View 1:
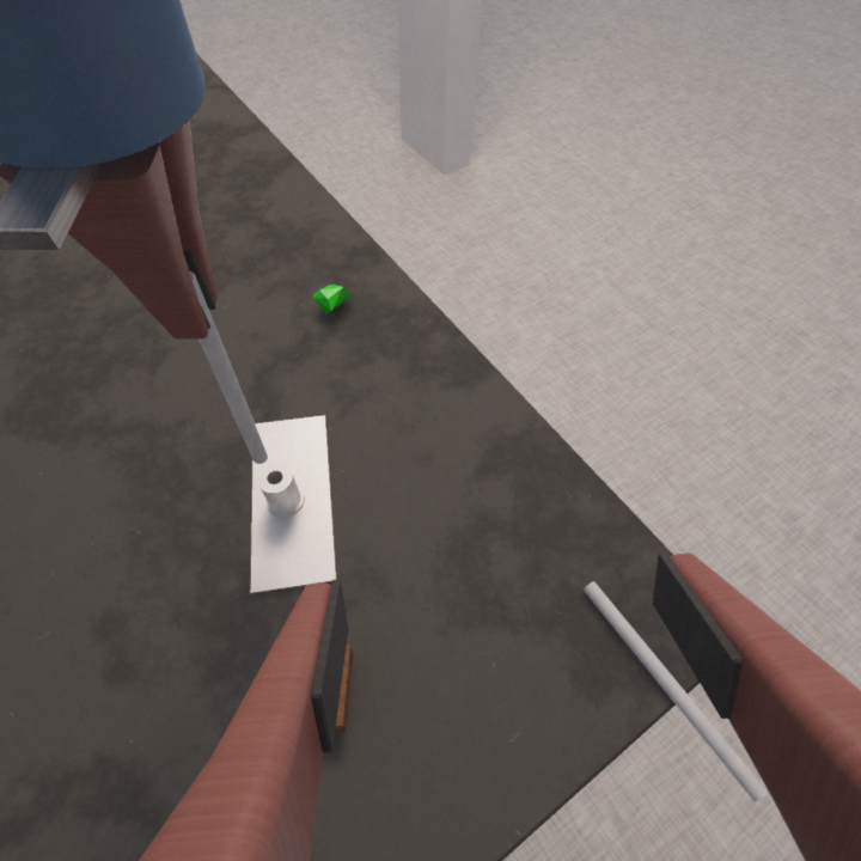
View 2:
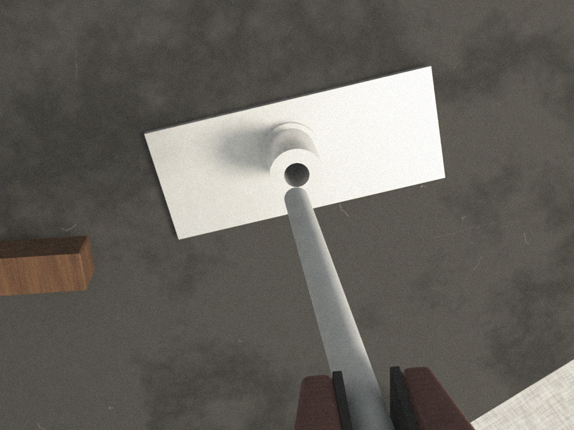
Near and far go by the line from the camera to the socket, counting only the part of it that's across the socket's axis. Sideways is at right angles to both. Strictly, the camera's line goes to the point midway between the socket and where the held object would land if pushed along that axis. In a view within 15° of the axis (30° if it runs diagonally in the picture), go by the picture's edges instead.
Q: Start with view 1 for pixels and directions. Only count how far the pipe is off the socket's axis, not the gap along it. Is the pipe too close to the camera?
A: Yes.
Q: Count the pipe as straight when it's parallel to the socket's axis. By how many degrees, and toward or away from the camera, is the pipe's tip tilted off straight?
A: 2 degrees, toward the camera.
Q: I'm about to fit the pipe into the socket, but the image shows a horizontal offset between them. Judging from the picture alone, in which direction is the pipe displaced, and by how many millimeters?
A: Left, 2.6 mm.
